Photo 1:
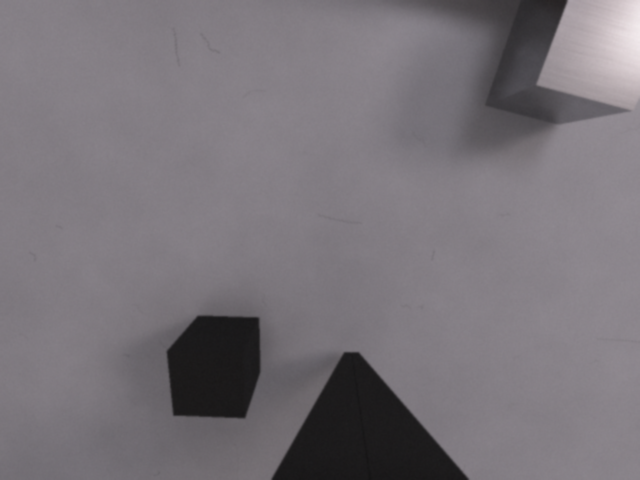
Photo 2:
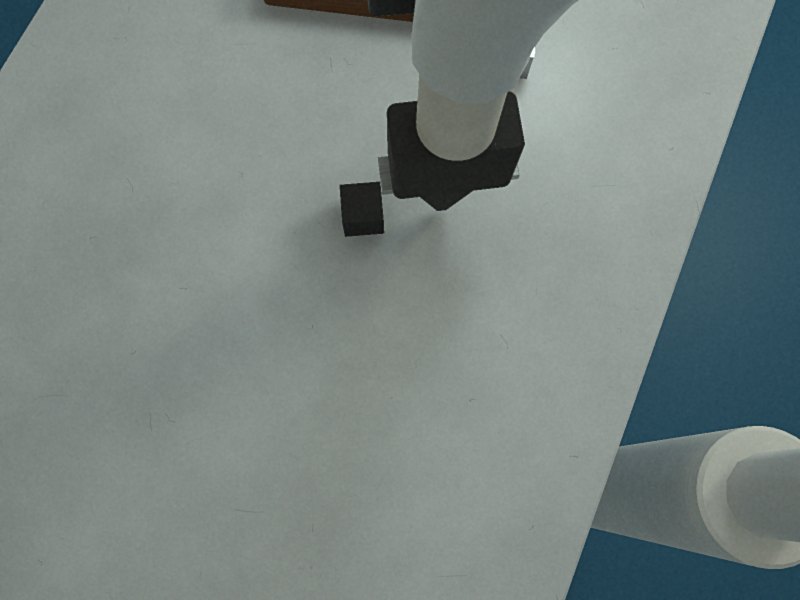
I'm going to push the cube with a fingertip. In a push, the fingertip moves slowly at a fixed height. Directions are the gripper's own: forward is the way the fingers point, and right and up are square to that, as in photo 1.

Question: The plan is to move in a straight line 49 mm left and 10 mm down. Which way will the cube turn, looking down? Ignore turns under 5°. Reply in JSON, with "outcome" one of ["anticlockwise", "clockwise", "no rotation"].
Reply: {"outcome": "clockwise"}

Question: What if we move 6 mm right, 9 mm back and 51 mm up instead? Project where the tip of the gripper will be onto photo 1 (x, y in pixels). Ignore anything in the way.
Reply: (368, 252)
